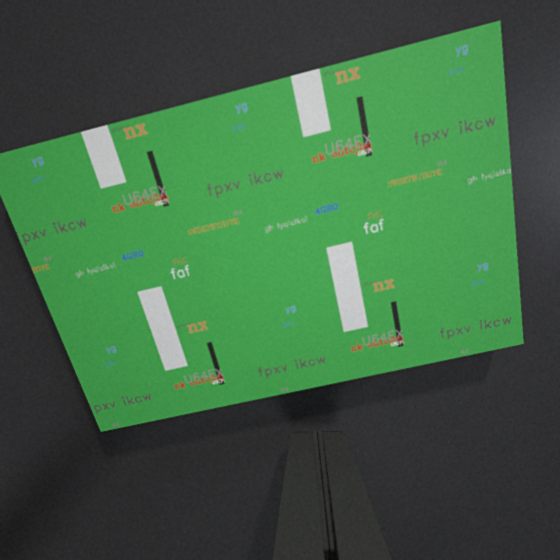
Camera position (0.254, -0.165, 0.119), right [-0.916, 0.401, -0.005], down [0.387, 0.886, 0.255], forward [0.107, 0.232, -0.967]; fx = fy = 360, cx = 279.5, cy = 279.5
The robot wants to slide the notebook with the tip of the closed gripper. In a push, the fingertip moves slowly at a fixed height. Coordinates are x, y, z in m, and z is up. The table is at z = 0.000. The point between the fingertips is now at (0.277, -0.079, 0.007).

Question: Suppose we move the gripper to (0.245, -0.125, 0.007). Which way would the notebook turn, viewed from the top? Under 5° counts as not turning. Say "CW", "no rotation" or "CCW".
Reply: CCW

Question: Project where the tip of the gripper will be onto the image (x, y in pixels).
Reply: (354, 290)

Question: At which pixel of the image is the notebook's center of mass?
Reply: (271, 252)

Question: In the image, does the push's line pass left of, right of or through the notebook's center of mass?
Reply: Right of it

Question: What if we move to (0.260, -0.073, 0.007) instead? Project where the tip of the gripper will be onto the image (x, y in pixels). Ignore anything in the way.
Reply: (368, 433)
